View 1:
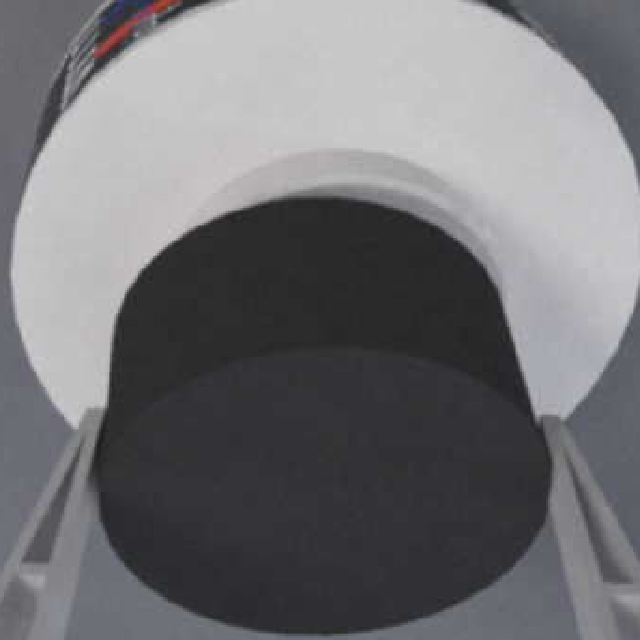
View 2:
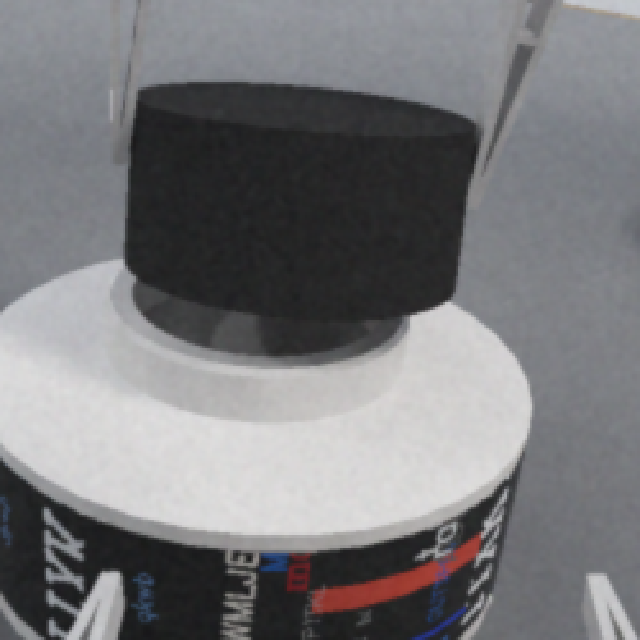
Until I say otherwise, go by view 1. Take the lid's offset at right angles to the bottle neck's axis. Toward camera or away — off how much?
2 mm toward the camera.

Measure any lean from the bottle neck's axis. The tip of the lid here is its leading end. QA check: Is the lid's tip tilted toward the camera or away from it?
The tip is tilted 8.9° toward the camera.

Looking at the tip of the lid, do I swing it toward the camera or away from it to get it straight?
Away

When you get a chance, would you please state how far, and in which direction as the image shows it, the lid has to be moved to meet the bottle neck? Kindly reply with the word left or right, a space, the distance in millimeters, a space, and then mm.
right 5 mm

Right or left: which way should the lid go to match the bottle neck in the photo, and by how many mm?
Right, 5 mm

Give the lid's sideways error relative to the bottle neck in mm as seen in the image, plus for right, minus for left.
-5 mm

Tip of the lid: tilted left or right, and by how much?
Right by 3.6°

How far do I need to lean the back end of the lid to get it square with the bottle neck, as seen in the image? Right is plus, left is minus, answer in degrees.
3.6°
